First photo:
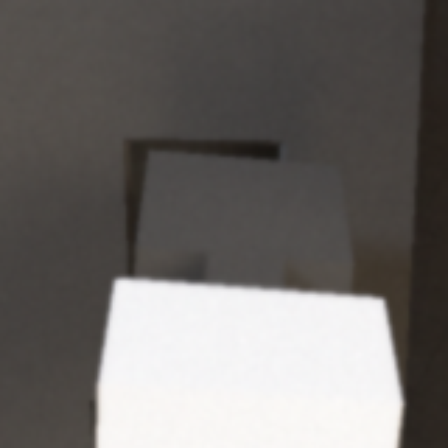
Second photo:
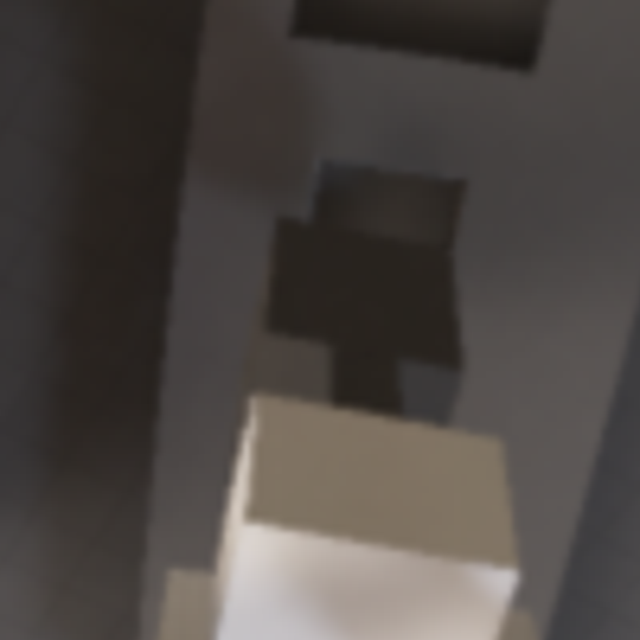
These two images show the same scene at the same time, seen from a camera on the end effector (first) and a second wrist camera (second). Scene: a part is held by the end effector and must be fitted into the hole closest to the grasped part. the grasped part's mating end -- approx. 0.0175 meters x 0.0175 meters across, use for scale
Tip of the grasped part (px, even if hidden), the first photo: (238, 221)
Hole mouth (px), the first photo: (206, 217)
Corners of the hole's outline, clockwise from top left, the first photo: (129, 144), (279, 147), (278, 285), (134, 284)
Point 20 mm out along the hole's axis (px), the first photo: (203, 275)
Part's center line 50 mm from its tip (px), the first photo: (237, 395)
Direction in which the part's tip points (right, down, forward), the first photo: [-0.08, -0.50, 0.86]
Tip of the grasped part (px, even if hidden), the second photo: (345, 276)
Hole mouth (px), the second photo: (379, 235)
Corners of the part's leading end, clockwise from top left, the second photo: (307, 223), (404, 243), (381, 328), (286, 309)
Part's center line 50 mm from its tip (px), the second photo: (341, 484)
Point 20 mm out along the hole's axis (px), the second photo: (379, 301)
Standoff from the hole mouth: 9 mm
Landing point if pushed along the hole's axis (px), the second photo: (345, 248)
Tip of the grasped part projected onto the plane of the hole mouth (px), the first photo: (237, 197)
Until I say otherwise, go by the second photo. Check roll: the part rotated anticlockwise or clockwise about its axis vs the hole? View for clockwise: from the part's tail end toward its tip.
Clockwise
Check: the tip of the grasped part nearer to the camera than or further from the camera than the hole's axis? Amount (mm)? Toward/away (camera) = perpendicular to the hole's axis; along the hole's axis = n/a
Further, 2 mm
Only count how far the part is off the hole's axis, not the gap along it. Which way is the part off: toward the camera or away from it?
Away from the camera, 2 mm.
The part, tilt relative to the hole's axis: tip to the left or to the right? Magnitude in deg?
0°
